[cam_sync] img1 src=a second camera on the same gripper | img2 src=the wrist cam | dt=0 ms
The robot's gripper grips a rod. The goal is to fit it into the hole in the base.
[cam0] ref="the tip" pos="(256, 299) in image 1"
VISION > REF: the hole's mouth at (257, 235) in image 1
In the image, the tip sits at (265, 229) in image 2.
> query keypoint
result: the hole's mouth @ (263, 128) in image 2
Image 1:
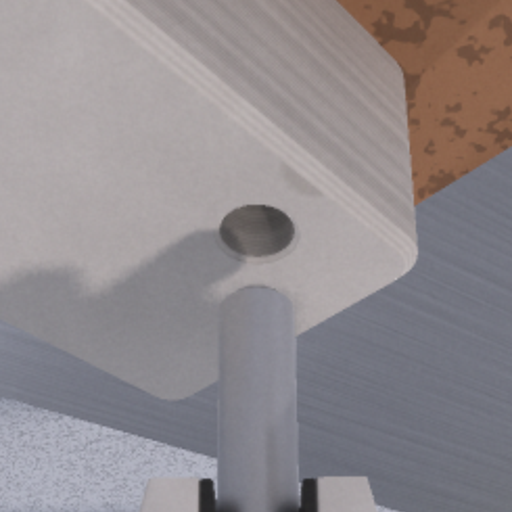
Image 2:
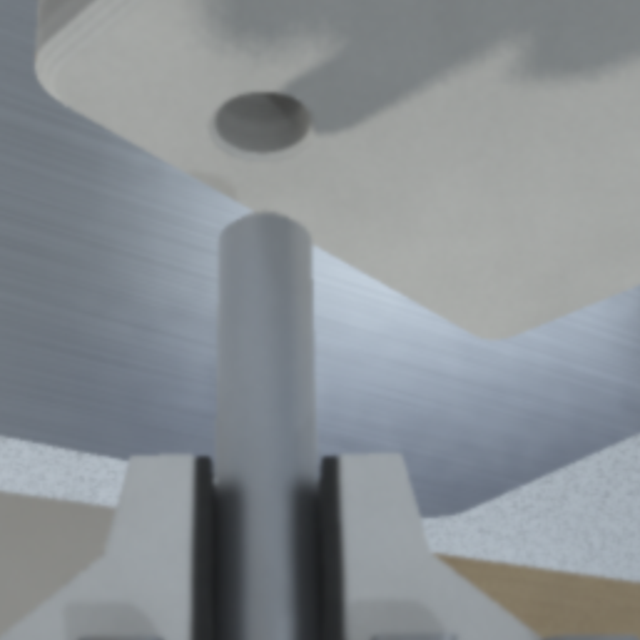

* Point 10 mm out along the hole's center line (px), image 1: (256, 296)
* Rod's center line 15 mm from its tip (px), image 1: (257, 403)
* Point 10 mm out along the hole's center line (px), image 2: (265, 211)
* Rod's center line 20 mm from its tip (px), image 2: (266, 405)
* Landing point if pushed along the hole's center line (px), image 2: (262, 135)
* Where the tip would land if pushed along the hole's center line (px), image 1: (257, 229)
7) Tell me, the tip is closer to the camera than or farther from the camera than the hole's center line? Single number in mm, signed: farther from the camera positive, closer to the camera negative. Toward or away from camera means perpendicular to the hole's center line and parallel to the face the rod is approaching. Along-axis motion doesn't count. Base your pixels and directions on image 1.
-1.2
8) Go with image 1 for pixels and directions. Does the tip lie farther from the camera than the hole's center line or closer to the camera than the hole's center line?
Closer
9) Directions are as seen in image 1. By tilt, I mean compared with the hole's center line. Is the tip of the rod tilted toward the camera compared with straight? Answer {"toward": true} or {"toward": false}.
{"toward": true}
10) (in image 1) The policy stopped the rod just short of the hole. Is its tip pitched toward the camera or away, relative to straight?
Its tip is pitched toward the camera.
